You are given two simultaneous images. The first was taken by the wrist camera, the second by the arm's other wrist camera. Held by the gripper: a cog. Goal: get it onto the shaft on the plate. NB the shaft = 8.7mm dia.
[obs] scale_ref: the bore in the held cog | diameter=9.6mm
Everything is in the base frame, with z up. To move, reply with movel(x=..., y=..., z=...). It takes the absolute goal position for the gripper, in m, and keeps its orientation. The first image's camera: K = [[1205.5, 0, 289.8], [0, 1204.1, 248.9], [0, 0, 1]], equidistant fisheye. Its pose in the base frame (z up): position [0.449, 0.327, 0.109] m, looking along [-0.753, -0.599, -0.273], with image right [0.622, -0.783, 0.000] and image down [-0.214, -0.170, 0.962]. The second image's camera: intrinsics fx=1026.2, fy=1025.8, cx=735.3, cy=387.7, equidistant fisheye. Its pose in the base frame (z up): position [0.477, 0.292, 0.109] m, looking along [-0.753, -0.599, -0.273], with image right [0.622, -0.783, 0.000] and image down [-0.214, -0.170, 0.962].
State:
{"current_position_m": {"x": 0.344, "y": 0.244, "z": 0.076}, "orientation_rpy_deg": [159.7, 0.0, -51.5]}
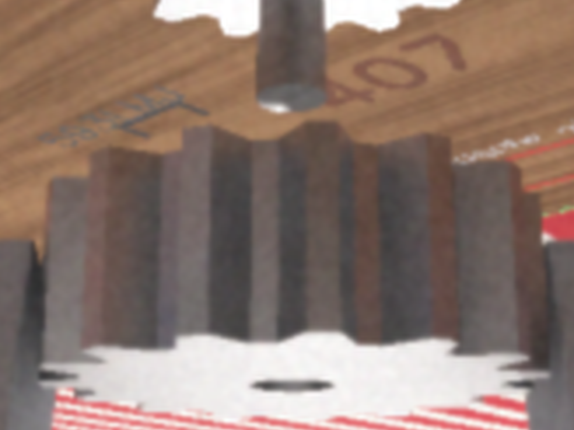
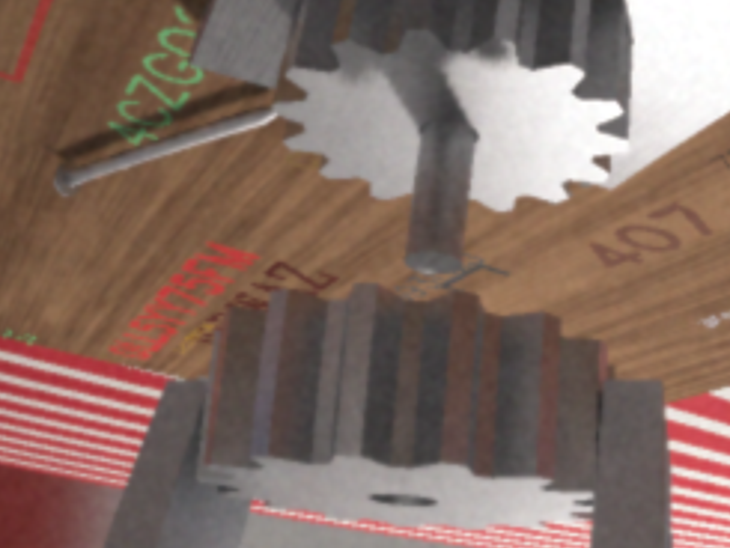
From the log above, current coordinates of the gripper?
{"x": 0.344, "y": 0.244, "z": 0.076}
